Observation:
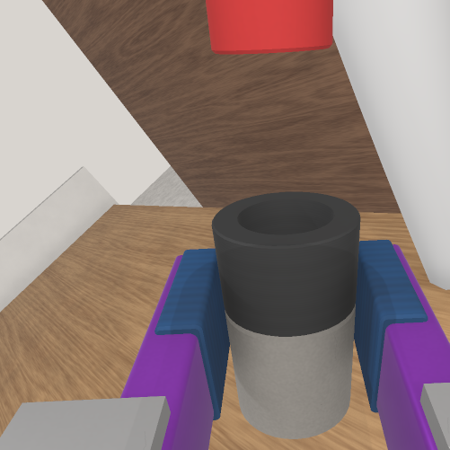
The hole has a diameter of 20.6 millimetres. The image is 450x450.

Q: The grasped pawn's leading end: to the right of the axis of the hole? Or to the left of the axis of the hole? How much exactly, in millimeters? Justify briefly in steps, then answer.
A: Leading end at (272, 50), hole at (285, 215)
Gap along the axis ≈ 29.6 mm
Pushed straight in, it lands at (281, 219)
Its miss has a component of 4.4 px left
Scale that way ≈ 4.77 px/mm
Offset = 4.4 / 4.77 = 0.9 mm
=> left, 0.9 mm
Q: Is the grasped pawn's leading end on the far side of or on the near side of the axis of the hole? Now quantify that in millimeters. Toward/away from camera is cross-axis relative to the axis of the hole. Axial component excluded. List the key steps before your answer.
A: Leading end at (272, 50), hole at (285, 215)
Gap along the axis ≈ 29.6 mm
Pushed straight in, it lands at (281, 219)
Its miss has a component of 4.5 px to the near side
Scale that way ≈ 1.76 px/mm
Offset = 4.5 / 1.76 = 2.6 mm
=> near side, 2.6 mm
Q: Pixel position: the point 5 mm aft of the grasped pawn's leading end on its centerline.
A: (270, 13)
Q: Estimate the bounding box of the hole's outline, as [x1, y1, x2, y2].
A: [237, 198, 334, 234]
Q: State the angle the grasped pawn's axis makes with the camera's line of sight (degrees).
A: 88°
